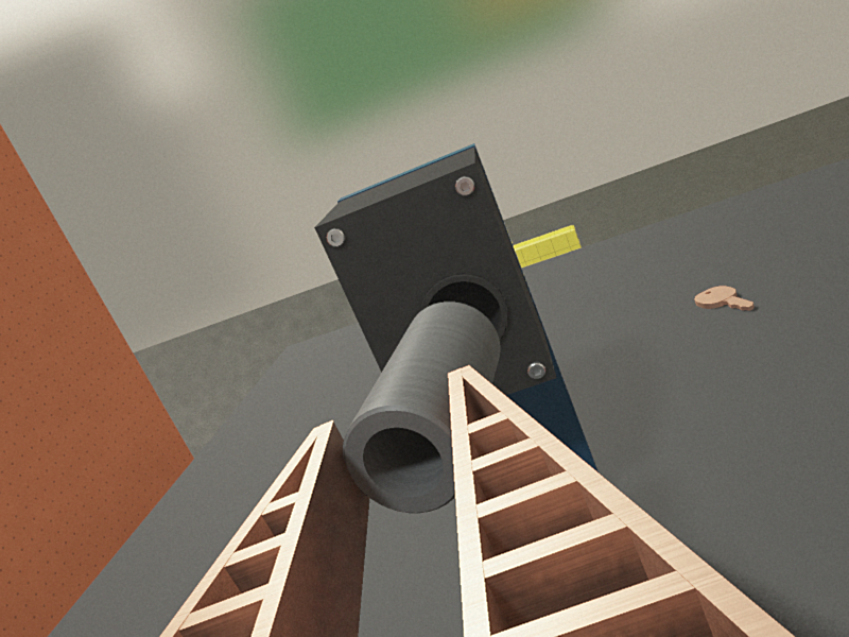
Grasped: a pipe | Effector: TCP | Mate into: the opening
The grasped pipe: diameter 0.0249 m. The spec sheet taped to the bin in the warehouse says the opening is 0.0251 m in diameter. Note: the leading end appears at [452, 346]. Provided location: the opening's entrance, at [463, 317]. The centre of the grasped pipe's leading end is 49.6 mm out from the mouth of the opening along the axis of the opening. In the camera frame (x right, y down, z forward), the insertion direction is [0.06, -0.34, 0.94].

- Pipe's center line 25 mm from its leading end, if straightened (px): [450, 387]
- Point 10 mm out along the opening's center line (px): [463, 328]
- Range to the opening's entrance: 23.2 cm

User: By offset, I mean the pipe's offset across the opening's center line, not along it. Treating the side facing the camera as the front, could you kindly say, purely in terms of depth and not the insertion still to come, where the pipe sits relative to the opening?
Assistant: In front of it
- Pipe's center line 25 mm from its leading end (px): [432, 392]

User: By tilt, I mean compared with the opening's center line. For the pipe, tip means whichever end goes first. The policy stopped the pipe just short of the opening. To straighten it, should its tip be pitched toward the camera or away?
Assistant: Its tip should be pitched away from the camera.

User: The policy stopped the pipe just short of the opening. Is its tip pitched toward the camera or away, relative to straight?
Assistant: Its tip is pitched toward the camera.
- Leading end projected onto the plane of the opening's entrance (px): [456, 288]
